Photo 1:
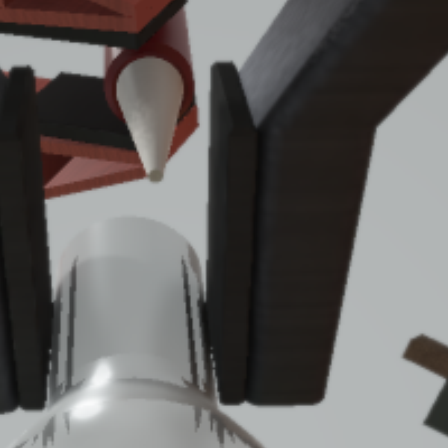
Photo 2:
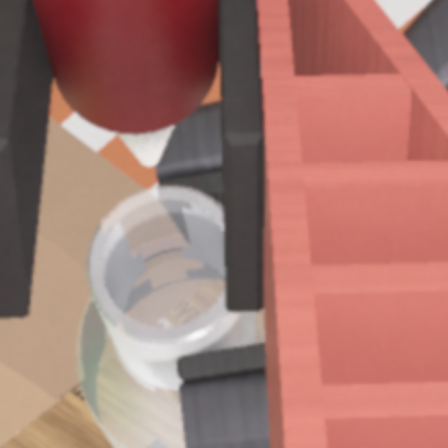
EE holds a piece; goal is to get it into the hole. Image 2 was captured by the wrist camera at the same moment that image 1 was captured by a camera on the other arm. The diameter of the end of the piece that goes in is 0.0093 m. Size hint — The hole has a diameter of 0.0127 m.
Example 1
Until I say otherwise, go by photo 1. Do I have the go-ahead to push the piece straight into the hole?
Not yet. Swing the piece's back end 2° away from the camera, pivoting on its leading end. Shift the piece 3.6 mm left. Then guide it straight in.
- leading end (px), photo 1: (155, 176)
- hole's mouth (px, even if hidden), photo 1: (129, 280)
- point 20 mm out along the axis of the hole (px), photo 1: (126, 189)
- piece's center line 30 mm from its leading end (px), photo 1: (148, 67)
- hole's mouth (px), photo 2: (166, 262)
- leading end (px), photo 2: (149, 155)
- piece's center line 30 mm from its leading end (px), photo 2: (131, 21)
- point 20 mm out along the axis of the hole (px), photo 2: (149, 203)
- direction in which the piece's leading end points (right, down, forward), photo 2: [-0.01, 0.44, 0.90]
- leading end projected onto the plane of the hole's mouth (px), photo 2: (168, 226)
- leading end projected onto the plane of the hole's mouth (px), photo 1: (162, 274)
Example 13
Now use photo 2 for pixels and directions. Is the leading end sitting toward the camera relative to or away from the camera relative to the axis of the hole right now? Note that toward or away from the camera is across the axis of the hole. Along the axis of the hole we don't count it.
away
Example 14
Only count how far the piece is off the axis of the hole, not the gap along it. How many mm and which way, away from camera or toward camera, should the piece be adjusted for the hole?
3.5 mm toward the camera.
